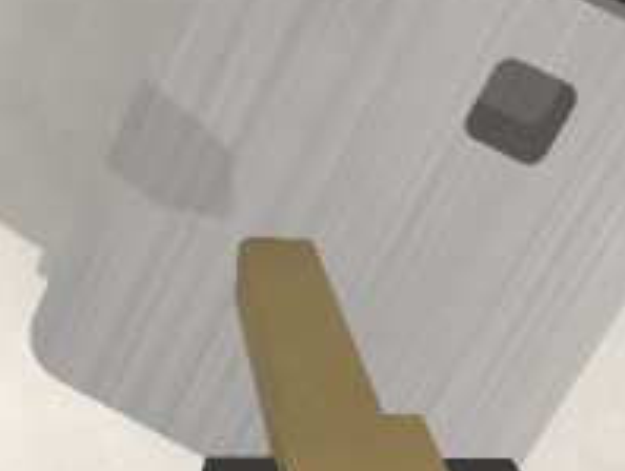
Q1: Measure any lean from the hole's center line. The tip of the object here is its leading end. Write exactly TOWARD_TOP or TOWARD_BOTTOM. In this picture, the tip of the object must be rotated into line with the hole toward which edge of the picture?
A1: TOWARD_BOTTOM
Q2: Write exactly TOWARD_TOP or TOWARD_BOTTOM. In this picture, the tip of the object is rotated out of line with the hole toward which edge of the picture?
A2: TOWARD_TOP
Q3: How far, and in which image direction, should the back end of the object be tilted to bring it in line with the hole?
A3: 14.1° to the left
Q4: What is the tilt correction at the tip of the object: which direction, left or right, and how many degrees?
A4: Right, 14.1°
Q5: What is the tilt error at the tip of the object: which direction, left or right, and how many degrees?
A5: Left, 14.1°
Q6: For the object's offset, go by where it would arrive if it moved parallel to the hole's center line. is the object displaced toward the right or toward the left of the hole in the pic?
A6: toward the left
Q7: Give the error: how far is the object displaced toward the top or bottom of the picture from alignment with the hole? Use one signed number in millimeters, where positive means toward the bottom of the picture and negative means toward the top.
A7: +18.6 mm
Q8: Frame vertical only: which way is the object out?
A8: Toward the bottom
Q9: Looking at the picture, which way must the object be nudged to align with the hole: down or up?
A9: Up
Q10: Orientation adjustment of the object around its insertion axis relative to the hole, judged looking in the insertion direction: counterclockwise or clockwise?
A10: clockwise
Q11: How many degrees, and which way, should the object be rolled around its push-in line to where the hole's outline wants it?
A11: 22.8° clockwise.
